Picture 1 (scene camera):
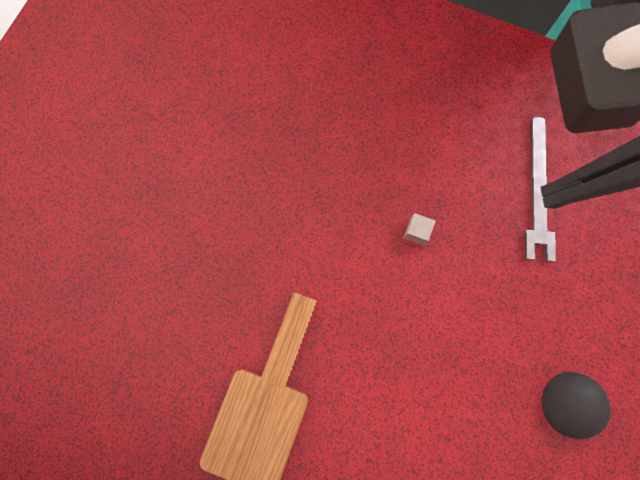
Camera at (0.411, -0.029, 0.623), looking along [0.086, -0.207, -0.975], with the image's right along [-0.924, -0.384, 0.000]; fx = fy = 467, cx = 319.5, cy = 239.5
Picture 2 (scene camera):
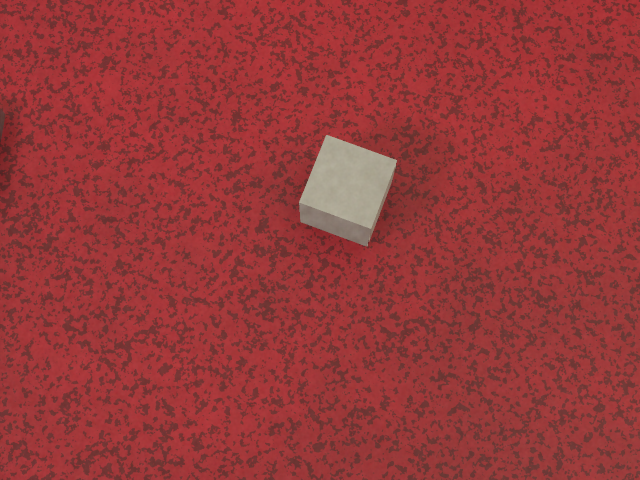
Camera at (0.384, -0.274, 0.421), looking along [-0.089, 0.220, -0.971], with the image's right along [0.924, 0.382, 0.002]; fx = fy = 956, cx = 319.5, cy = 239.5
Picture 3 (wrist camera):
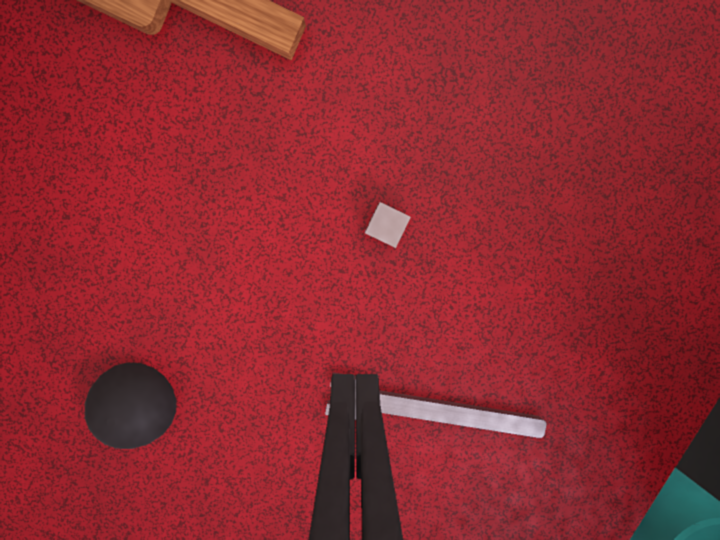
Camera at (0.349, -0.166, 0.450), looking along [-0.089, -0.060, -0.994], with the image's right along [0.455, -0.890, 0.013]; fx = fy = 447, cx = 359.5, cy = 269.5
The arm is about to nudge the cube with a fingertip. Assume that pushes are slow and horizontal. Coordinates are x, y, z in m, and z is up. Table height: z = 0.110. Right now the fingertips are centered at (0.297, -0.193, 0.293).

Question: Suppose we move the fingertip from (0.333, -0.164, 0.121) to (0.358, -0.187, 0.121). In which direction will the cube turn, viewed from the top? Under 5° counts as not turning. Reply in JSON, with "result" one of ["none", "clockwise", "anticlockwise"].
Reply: {"result": "none"}
